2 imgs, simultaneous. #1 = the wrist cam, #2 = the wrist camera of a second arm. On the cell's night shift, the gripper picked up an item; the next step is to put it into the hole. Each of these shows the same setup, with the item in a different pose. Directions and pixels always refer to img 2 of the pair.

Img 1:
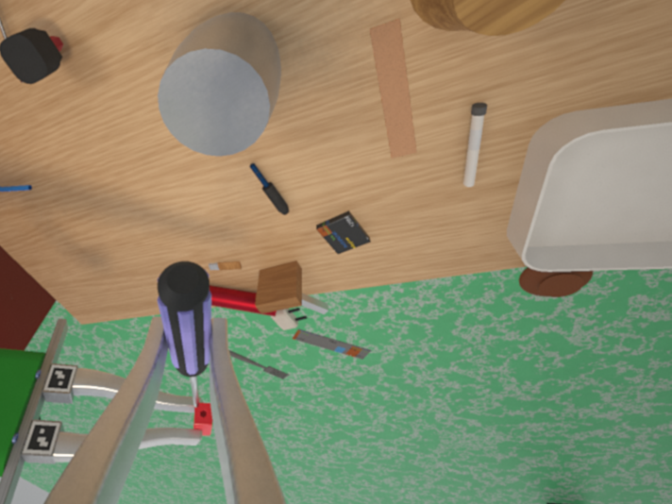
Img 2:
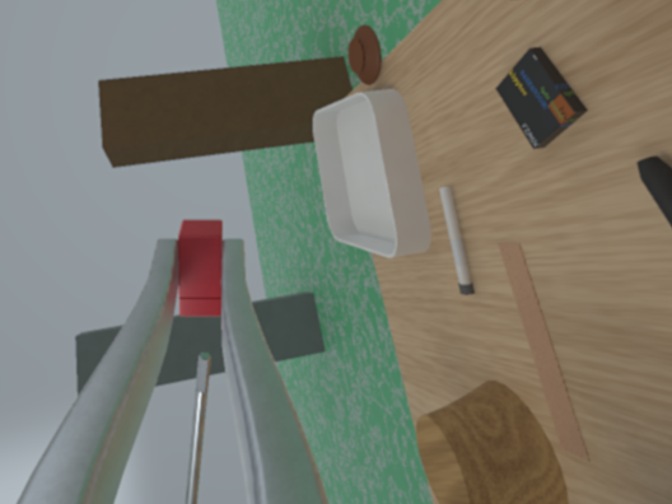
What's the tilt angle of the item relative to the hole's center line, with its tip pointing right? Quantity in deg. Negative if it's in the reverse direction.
6
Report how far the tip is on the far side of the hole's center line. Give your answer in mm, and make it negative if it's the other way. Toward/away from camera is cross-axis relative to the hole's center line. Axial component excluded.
-5
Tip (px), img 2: (205, 355)

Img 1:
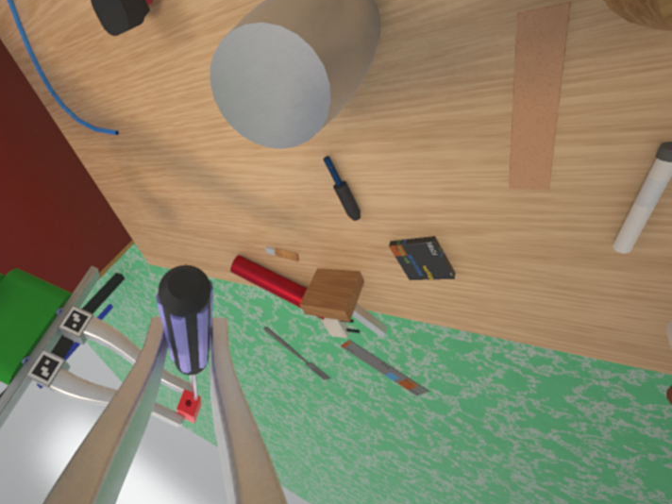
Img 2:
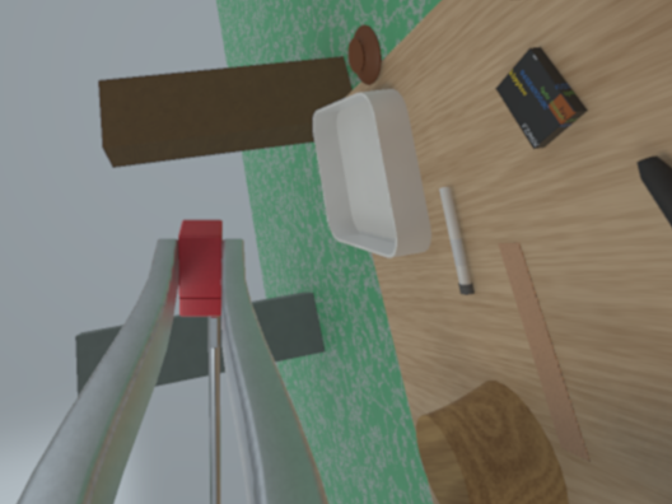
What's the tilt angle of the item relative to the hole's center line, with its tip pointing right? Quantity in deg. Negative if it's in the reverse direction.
0
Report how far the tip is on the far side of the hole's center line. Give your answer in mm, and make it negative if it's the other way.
3
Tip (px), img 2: (214, 313)

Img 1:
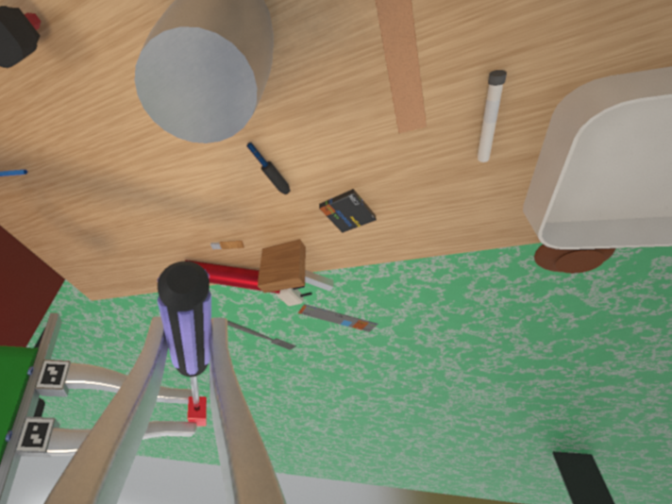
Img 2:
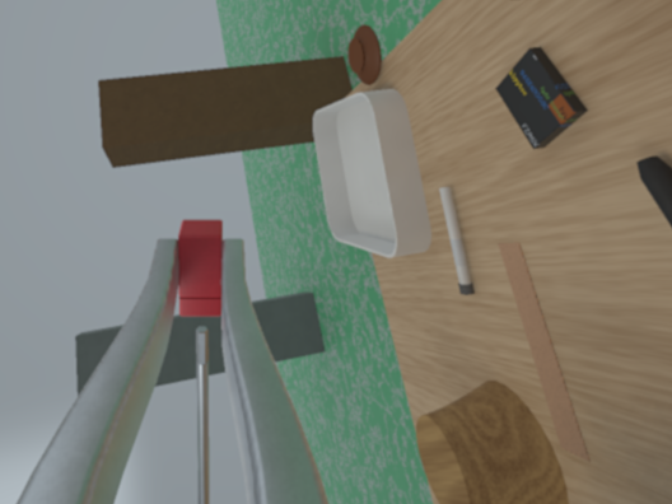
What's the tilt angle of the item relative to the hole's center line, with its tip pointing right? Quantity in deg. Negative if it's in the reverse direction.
0
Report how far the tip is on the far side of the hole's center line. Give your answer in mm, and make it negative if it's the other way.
0
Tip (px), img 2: (202, 329)

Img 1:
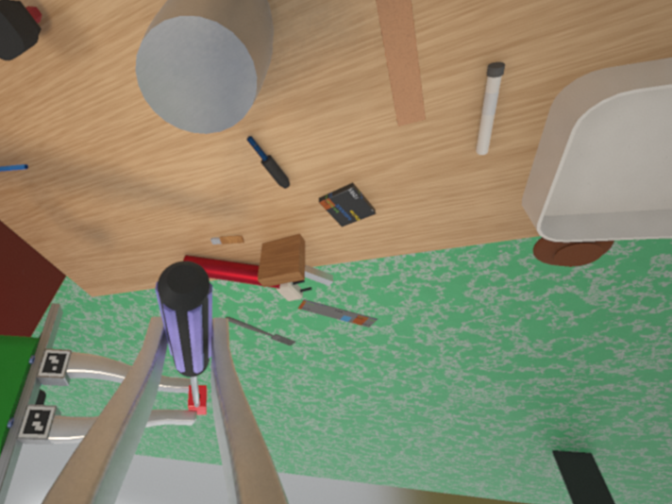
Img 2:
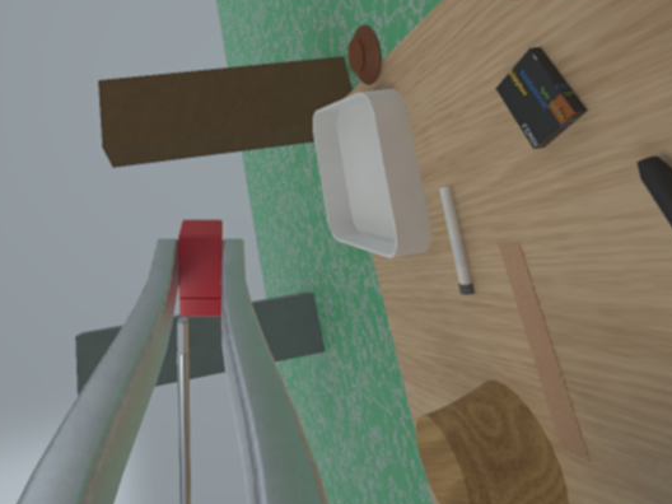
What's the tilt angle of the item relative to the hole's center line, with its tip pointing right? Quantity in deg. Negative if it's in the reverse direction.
0
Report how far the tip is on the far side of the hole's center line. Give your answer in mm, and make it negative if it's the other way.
1
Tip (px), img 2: (182, 319)

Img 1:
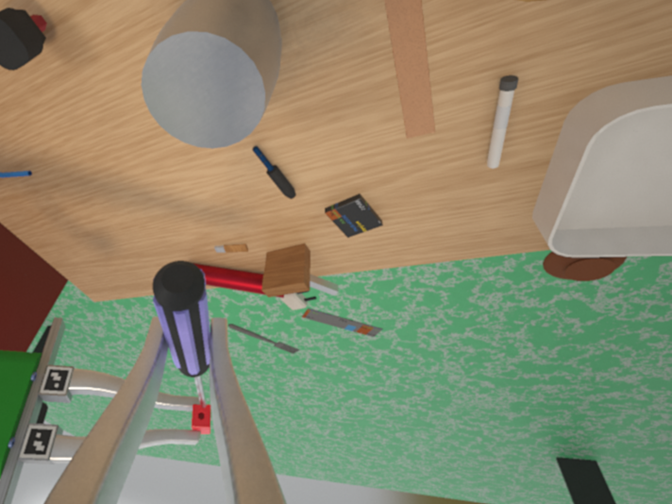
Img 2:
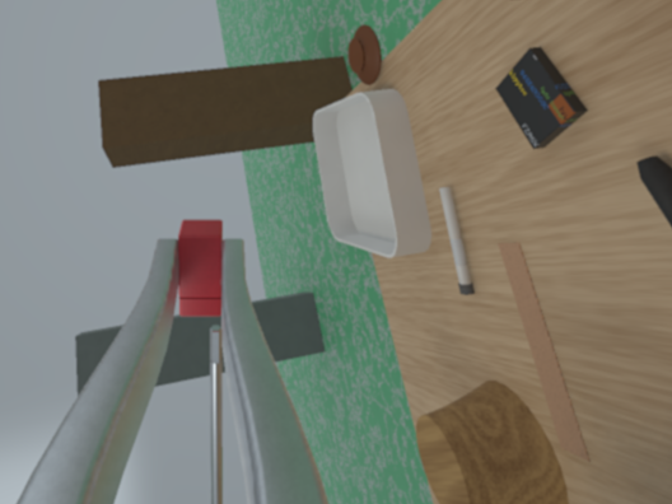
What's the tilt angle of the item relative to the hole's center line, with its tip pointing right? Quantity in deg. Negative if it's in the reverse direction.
0
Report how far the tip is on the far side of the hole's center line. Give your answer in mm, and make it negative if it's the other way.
1
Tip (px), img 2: (215, 328)

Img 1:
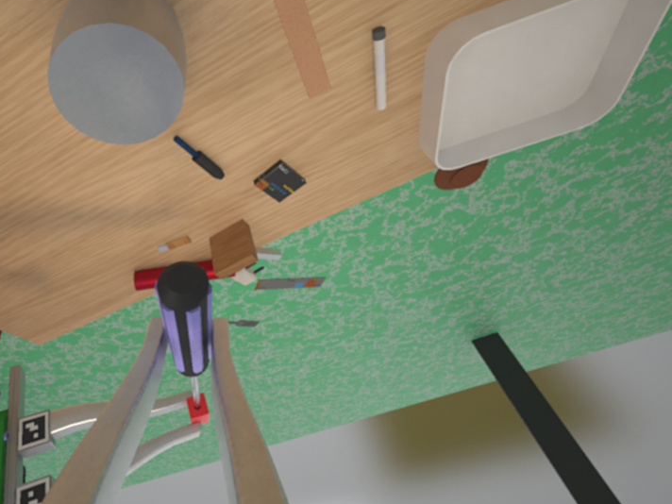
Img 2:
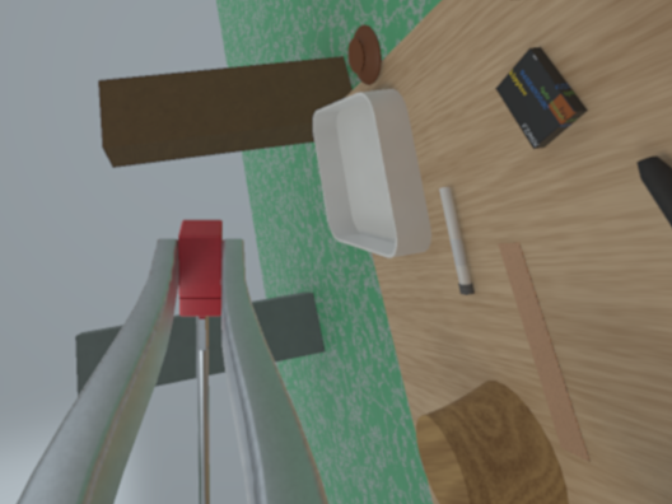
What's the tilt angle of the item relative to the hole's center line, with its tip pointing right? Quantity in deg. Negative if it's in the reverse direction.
0
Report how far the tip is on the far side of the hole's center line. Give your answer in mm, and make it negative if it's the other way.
0
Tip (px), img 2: (202, 315)
